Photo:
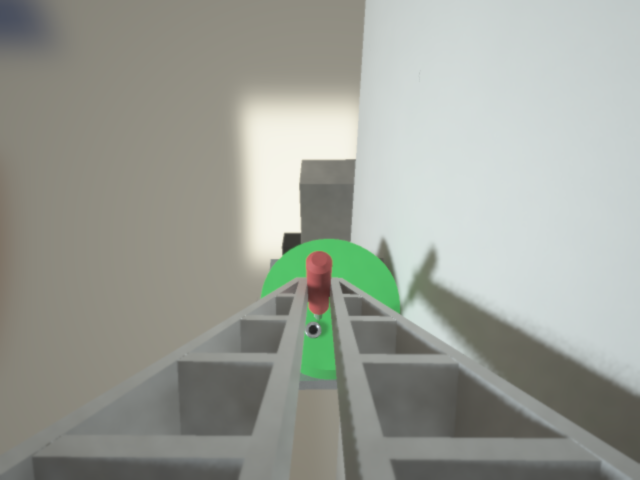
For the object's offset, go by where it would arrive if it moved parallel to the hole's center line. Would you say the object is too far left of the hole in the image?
No
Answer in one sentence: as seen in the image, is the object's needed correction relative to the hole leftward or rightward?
Its needed correction is leftward.
